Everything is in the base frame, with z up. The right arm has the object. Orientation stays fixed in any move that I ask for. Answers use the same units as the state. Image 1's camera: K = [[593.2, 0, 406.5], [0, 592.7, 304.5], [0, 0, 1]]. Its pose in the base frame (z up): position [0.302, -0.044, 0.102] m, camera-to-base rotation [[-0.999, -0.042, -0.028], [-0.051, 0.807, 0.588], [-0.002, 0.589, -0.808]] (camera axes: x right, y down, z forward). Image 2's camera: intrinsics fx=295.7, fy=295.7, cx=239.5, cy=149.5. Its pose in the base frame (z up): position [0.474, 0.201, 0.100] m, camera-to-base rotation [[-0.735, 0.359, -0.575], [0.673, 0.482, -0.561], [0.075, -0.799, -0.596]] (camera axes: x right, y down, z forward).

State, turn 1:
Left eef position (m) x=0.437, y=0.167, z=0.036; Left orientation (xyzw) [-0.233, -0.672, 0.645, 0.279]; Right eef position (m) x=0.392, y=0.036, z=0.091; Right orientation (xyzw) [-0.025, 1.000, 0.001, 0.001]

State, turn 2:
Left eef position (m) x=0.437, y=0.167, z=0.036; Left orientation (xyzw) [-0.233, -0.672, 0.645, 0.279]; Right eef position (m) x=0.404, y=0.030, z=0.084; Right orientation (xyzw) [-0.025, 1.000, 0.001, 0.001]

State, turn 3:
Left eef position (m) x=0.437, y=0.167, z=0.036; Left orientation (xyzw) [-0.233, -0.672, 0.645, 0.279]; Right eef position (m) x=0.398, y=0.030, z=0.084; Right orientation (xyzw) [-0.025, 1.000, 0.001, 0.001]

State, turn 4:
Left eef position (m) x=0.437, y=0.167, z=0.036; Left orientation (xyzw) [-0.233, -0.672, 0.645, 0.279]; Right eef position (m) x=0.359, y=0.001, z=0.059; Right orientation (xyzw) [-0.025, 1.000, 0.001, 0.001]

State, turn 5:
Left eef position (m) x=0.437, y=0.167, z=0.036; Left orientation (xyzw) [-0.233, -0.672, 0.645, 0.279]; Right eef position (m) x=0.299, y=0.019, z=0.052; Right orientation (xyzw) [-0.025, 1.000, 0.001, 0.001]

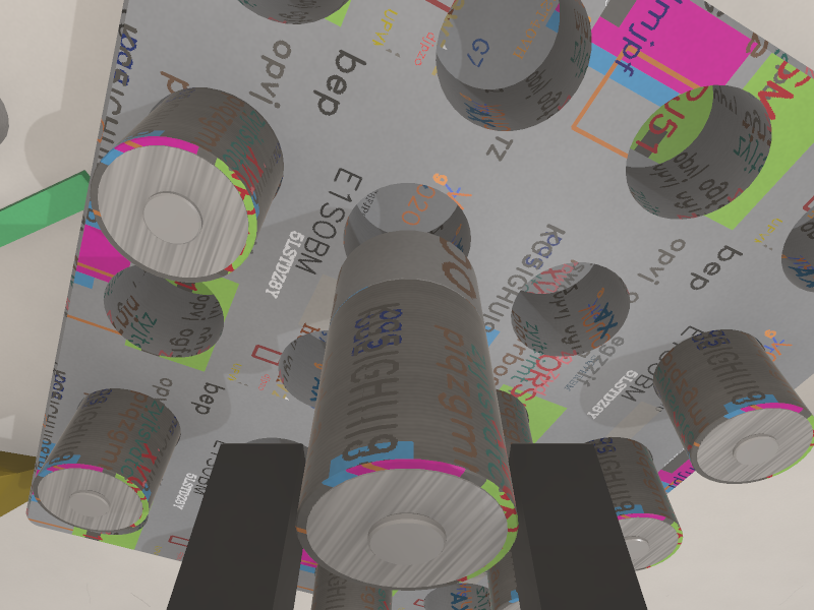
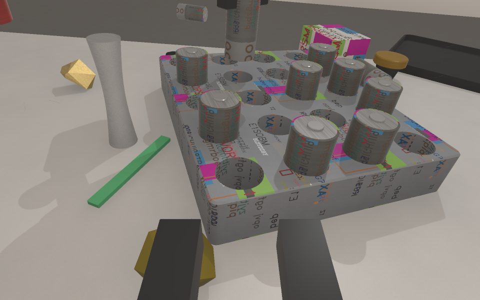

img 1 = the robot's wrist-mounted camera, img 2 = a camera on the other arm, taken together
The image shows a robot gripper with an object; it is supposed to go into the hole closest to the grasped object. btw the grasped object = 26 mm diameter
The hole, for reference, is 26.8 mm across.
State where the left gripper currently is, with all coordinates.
x=0.437, y=0.167, z=0.036

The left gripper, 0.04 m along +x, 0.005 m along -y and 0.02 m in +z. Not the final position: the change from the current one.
x=0.040, y=-0.005, z=0.020
